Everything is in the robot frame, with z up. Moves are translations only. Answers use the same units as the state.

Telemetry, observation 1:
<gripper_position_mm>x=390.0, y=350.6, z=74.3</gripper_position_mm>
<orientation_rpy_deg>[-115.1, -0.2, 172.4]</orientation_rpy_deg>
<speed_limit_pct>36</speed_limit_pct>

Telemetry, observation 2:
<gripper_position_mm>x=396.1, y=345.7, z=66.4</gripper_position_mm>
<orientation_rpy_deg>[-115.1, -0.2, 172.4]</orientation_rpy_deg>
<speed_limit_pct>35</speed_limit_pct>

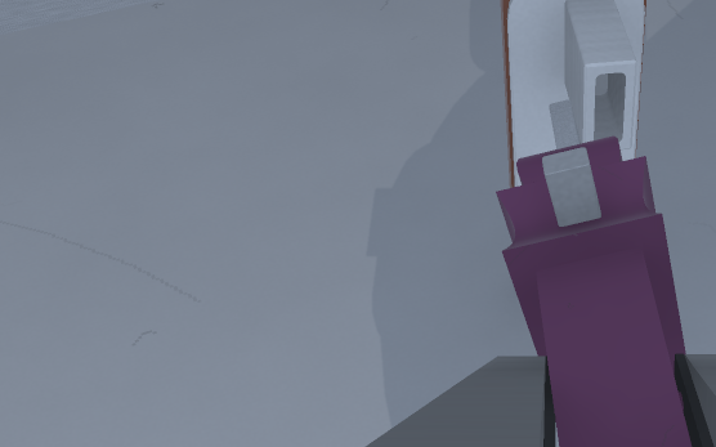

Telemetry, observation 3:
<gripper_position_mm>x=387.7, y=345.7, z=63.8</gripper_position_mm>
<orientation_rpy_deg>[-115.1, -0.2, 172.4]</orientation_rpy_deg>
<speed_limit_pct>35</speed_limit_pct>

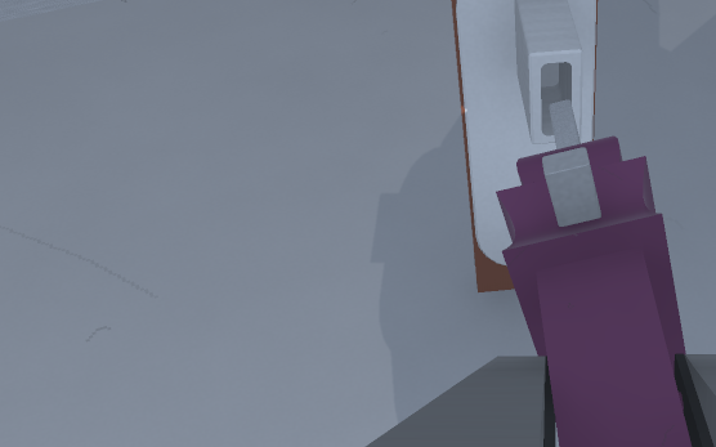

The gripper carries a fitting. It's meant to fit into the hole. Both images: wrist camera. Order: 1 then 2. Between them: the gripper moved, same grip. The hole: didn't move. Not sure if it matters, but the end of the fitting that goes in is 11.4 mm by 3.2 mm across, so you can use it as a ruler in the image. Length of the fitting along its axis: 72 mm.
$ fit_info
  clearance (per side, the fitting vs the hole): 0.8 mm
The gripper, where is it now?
x=387.7, y=345.7, z=63.8

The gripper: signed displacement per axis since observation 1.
x=-2.3, y=-4.9, z=-10.5

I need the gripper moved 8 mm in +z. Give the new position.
x=387.7, y=345.7, z=71.8
